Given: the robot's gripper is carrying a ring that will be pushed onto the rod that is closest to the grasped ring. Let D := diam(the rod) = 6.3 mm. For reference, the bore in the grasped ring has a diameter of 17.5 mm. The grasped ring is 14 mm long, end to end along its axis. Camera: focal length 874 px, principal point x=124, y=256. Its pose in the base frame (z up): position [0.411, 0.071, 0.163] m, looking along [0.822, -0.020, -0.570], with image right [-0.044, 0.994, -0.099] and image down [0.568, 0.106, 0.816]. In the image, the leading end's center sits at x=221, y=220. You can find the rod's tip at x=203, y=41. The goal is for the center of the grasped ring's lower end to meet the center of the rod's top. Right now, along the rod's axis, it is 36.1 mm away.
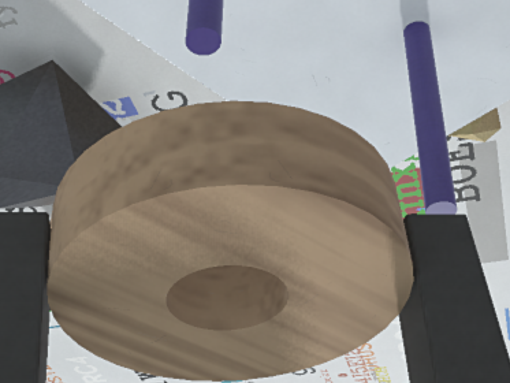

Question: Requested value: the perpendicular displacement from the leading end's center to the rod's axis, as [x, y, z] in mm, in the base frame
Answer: [-3.1, -4.9, 0.0]
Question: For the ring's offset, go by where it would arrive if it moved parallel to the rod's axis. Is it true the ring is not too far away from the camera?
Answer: No
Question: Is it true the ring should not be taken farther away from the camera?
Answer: Yes
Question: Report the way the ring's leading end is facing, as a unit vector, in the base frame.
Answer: [0.00, -0.09, -1.00]
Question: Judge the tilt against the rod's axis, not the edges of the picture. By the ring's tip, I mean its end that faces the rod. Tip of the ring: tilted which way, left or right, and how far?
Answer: 5° to the left
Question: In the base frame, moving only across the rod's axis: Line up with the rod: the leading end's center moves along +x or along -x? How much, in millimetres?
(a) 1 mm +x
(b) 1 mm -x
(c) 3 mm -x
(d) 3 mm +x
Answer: c
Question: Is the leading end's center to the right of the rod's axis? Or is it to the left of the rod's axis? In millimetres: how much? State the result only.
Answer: 5 mm right
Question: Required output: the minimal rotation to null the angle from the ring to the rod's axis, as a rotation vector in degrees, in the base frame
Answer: [5, 0, 0]
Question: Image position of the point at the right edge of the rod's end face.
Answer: x=221, y=42
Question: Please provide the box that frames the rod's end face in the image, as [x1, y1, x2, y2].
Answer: [185, 27, 221, 55]
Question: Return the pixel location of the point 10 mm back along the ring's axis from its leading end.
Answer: x=225, y=275
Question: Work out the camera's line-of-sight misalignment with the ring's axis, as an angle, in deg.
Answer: 53
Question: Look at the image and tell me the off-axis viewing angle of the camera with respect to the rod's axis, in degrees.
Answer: 41
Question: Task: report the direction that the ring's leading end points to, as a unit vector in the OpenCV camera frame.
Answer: [0.01, -0.82, 0.57]
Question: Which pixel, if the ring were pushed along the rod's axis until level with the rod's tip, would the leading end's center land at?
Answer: x=228, y=58
